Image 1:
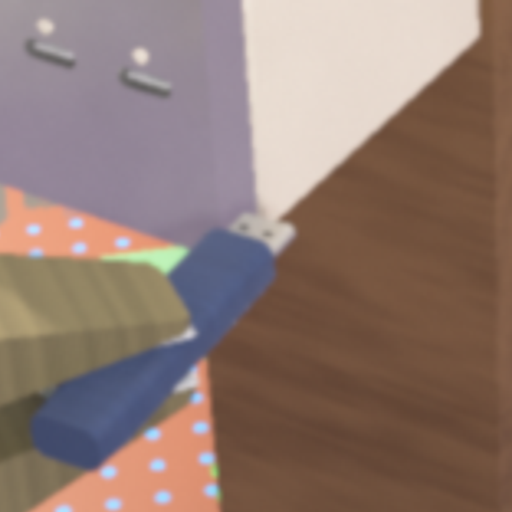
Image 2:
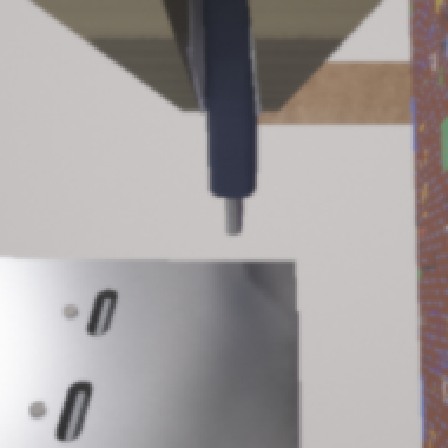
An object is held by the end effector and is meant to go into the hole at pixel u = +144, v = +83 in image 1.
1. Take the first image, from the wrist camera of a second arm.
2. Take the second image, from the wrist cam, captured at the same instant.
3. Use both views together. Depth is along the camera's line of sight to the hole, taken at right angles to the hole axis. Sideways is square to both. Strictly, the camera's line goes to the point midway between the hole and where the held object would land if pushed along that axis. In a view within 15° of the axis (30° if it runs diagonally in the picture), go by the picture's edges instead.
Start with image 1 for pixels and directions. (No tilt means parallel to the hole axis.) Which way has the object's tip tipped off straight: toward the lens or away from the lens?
Away from the lens, by 3°.
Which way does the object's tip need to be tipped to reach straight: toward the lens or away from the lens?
Toward the lens, by 3°.
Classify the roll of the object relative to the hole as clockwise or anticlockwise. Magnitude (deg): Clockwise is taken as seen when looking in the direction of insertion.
0°
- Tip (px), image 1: (268, 225)
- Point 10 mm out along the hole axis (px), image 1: (98, 118)
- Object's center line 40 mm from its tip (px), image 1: (105, 400)
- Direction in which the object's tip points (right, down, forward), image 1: [0.47, -0.48, 0.74]
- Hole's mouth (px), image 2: (102, 311)
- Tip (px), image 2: (234, 221)
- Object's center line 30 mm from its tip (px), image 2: (231, 35)
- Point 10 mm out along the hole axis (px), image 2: (94, 252)
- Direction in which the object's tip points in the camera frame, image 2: [0.00, 0.91, 0.41]
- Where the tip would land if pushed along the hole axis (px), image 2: (234, 224)
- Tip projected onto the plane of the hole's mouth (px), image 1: (270, 223)
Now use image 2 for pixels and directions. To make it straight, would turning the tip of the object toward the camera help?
No
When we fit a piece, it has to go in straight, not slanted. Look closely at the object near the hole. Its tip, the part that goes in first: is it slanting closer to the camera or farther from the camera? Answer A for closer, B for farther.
A
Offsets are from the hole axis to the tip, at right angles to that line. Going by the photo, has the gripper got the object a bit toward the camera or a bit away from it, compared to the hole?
A bit away from the camera, 15.9 mm.
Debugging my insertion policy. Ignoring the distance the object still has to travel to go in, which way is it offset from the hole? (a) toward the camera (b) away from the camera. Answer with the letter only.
b
